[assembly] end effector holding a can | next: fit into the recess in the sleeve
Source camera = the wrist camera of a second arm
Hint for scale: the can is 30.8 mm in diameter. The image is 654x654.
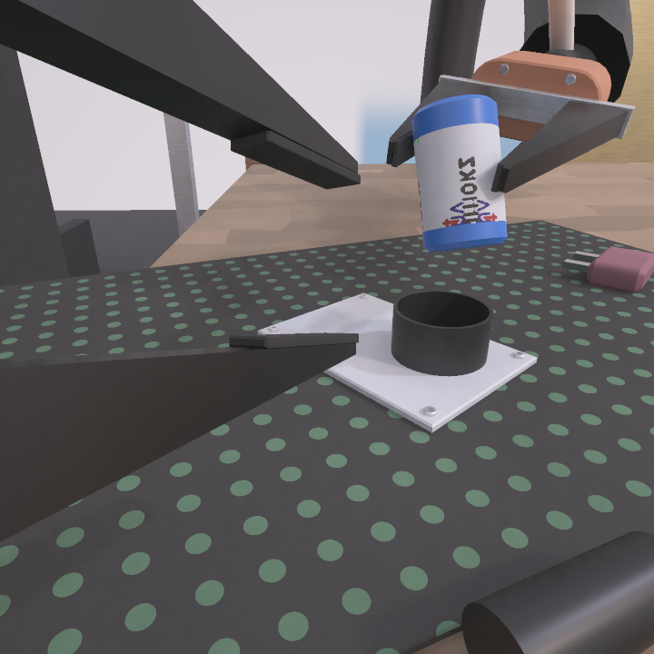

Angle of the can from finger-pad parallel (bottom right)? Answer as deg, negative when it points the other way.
24
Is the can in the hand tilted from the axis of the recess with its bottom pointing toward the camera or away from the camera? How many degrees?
17° toward
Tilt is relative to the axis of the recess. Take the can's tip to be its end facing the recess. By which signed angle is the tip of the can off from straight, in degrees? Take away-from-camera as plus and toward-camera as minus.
-17°
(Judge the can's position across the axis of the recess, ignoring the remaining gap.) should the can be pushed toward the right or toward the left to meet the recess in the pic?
toward the left
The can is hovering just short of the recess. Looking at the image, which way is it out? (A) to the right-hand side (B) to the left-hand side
A
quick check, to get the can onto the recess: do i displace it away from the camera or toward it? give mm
away from the camera, 2 mm
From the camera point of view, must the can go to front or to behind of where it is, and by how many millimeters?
To behind, 2 mm
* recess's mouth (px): [442, 307]
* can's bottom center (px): [465, 247]
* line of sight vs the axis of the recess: 68°
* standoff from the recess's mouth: 2.6 cm
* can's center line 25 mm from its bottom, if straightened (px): [472, 180]
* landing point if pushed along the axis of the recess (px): [457, 311]
